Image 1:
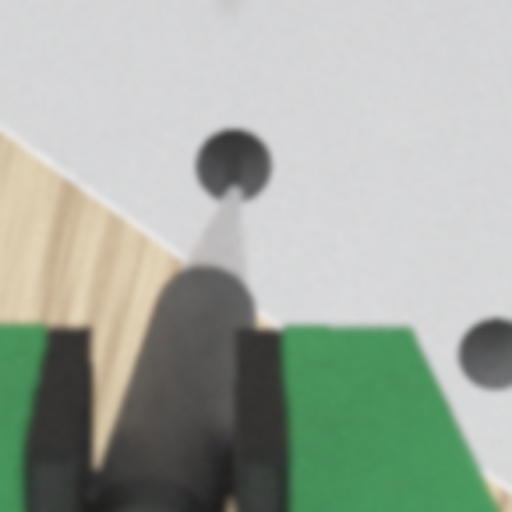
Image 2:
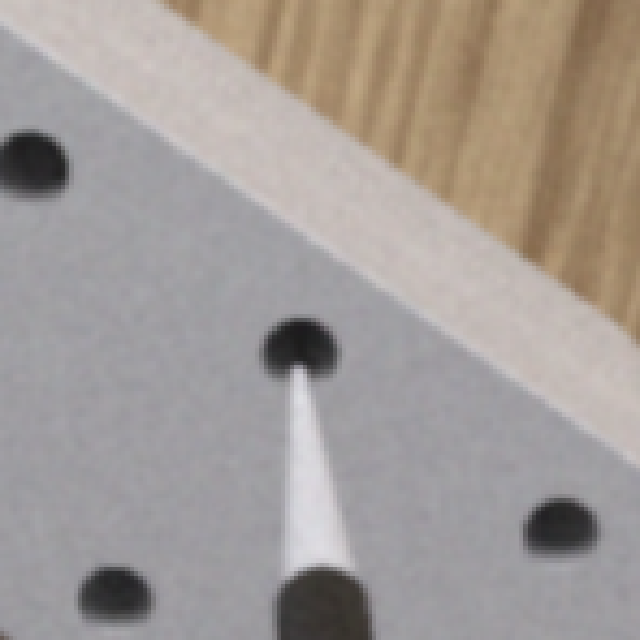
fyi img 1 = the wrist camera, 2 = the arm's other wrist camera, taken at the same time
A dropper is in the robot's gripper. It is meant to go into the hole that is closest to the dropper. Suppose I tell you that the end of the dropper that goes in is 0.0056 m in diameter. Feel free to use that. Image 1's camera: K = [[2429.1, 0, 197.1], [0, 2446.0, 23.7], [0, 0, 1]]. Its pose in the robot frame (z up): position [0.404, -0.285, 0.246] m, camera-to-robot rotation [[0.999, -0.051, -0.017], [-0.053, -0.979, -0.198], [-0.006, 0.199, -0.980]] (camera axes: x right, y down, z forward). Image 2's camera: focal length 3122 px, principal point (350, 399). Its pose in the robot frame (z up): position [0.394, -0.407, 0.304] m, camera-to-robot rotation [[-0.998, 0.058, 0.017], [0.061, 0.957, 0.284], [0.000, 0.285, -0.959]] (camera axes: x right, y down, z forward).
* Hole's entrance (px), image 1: (233, 166)
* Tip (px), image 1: (234, 193)
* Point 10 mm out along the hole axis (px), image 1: (234, 198)
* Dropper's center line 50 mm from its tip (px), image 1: (199, 338)
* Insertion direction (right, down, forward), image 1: [0.01, -0.20, 0.98]
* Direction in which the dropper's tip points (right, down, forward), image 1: [0.06, -0.10, 0.99]
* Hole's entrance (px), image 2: (300, 354)
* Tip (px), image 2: (298, 373)
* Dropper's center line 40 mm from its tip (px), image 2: (319, 582)
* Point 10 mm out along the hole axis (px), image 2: (298, 387)
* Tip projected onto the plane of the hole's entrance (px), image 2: (299, 350)
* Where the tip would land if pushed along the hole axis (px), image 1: (234, 170)
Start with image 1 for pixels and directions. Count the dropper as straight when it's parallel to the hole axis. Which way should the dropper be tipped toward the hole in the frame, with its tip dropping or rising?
rising
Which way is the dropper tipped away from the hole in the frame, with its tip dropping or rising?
dropping
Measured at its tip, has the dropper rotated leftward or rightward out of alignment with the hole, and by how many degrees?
Rightward, 3°
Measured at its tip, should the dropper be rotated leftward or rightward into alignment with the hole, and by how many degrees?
Leftward, 3°
